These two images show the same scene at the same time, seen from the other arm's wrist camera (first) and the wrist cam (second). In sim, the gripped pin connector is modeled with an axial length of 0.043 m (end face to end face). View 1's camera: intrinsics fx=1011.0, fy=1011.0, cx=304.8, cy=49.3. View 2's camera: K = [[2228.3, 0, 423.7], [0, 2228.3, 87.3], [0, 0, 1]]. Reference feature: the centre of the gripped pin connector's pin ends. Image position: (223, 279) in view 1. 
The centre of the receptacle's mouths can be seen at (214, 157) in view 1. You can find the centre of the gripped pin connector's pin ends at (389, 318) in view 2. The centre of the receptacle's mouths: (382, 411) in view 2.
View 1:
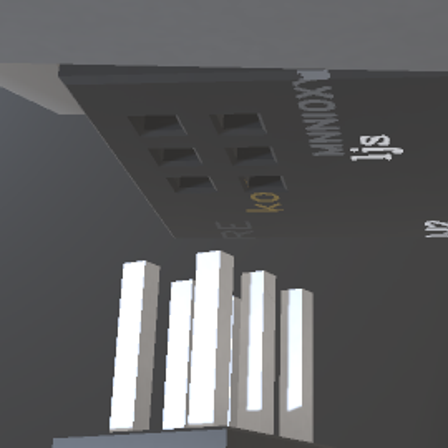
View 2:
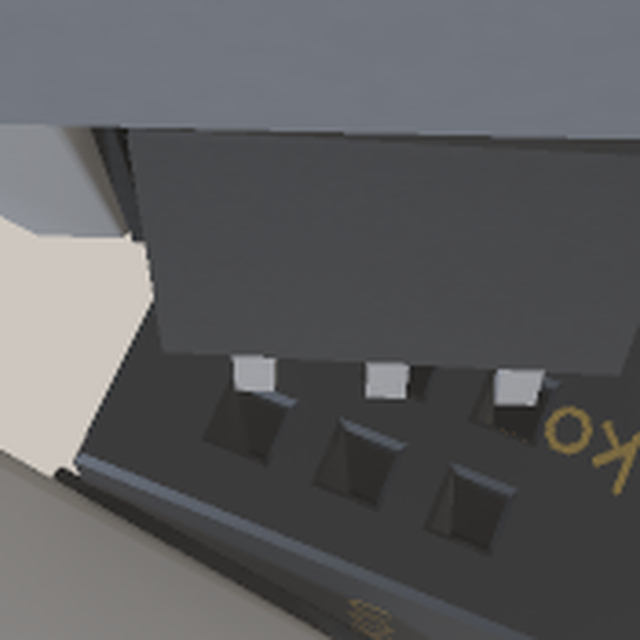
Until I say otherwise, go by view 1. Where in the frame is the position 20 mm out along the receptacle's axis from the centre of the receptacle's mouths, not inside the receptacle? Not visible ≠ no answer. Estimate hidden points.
(198, 353)
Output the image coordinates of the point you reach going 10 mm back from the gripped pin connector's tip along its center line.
(218, 385)
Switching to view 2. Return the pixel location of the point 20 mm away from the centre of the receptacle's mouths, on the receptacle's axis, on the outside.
(377, 305)
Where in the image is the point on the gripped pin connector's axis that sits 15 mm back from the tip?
(398, 223)
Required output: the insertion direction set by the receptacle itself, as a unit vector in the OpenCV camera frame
[0.00, 0.44, 0.90]
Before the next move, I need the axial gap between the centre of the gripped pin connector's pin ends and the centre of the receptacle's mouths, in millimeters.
12.9
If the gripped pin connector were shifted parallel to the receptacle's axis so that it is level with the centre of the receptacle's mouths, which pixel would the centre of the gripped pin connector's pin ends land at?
(391, 385)
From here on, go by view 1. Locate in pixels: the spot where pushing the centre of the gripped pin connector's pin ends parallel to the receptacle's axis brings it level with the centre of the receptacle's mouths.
(232, 156)
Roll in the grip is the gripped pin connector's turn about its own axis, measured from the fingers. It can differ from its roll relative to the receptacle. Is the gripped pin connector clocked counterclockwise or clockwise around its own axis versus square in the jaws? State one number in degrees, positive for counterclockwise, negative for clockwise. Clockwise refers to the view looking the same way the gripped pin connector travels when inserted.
0
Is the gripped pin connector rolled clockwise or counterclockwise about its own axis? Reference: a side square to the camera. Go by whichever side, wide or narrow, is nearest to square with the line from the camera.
counterclockwise
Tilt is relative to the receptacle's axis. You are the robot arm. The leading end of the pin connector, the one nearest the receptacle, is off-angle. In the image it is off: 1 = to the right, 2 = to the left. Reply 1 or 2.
2
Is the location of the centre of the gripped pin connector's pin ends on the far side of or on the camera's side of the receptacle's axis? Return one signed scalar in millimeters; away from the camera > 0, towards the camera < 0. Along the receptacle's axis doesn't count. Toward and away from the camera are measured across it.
-0.6
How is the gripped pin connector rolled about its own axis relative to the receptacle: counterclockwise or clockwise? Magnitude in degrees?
20° counterclockwise
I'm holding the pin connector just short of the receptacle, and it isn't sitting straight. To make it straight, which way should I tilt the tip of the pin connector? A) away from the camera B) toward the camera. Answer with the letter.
A
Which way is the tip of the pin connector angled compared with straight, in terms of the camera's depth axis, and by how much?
Toward the camera, 2°
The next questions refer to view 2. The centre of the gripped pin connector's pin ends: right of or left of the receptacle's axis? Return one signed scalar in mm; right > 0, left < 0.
0.7
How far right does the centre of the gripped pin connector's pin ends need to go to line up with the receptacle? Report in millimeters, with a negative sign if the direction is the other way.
-0.7
